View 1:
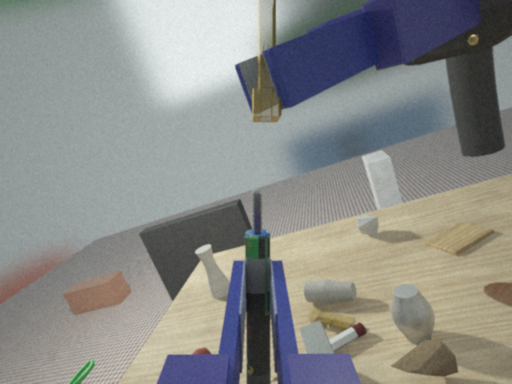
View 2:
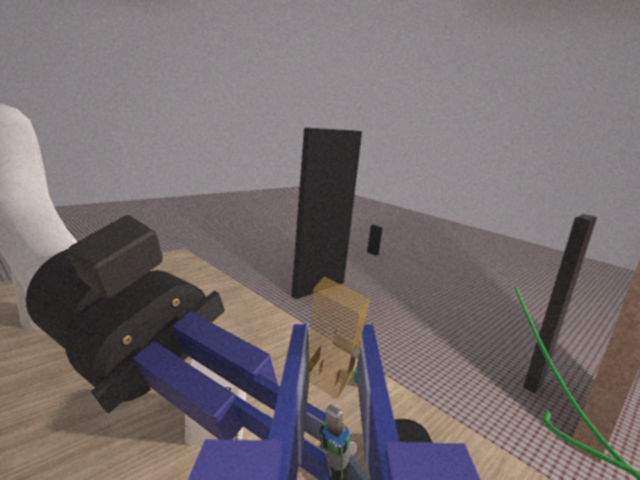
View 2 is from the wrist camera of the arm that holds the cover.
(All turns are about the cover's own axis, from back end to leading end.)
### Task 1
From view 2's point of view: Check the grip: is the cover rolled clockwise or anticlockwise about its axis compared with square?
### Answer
clockwise

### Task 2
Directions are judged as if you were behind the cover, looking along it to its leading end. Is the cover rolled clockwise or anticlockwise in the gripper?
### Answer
clockwise

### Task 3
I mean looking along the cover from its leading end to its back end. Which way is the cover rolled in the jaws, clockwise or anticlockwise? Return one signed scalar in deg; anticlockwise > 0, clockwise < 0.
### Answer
30.8
